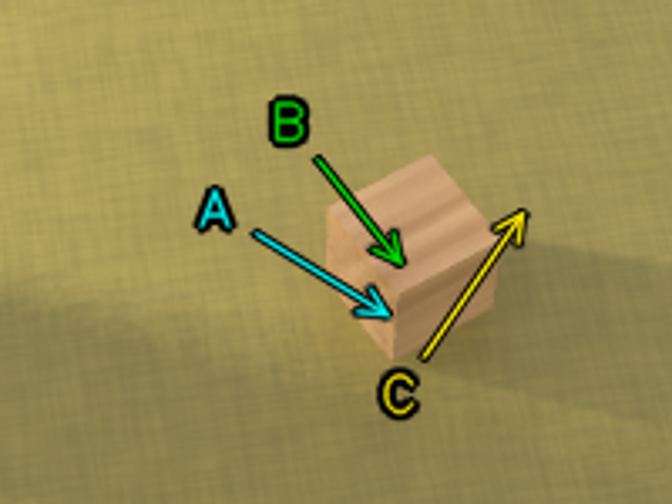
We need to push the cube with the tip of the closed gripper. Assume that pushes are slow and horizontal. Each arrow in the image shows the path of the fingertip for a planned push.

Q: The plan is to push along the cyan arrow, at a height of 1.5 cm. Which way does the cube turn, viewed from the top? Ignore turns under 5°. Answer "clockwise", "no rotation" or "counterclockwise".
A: counterclockwise
